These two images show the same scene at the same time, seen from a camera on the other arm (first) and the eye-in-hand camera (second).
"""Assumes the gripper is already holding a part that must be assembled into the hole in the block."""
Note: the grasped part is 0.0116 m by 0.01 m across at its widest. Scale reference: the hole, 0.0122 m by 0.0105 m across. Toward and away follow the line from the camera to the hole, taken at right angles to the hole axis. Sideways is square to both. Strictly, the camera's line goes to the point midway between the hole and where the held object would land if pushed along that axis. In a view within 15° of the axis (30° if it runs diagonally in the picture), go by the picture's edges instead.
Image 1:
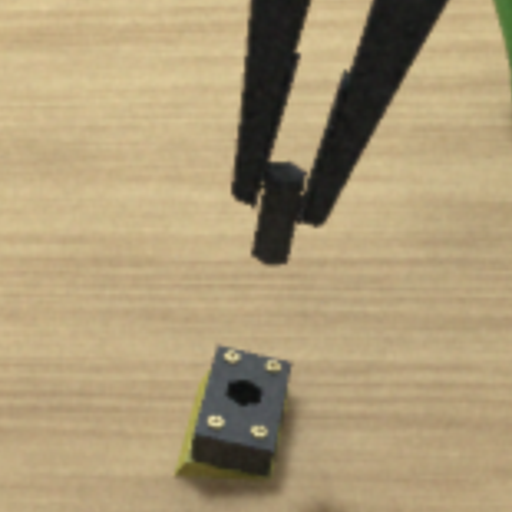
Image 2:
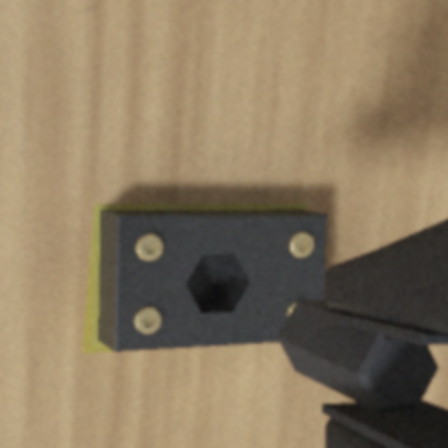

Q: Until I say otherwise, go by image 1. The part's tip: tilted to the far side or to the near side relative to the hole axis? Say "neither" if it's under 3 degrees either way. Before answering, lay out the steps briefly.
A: Tip at [270, 255]
20 mm back along its center line: [282, 193]
If it were straight, that would be at [282, 193]
The difference has a component of 0.0 px to the near side
At about 2.26 px/mm, that's 0.0 / 2.26 = 0.0 mm
Its rear end leans asin(0.0 / 20) = 0° that way
So: neither

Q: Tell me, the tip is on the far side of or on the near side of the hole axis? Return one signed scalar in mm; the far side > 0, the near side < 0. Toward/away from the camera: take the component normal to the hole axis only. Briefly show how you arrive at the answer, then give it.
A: Image 1: tip at [270, 255], hole at [244, 392]
Image 2: tip at [312, 333], hole at [218, 283]
Let g be the gap along the axis, d the offset away from image 1's camera, and s the offset to the right in image 1
s ≈ -0.2 mm
In image 1 it looks 37.4 mm out along the axis: 0.72 g + 0.69 d = 37.4
In image 2 it looks 14.9 mm out along the axis: 0.37 g - 0.85 d - 0.38 s = 14.9
Solving: g = 48.4 mm, d = 3.6 mm
So: 3.6

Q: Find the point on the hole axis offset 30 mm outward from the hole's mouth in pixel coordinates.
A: [259, 316]

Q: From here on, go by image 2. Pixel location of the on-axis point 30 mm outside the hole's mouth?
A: [285, 310]

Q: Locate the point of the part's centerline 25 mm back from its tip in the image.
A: [395, 369]

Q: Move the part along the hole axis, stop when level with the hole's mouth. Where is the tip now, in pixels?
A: [198, 285]

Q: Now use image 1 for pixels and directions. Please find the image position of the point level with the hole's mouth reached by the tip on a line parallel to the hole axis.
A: [245, 384]

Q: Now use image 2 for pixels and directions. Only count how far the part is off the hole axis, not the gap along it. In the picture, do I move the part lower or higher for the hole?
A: Move it higher in the picture.

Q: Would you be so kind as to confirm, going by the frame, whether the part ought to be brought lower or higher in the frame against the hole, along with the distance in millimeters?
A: Higher, 1.7 mm
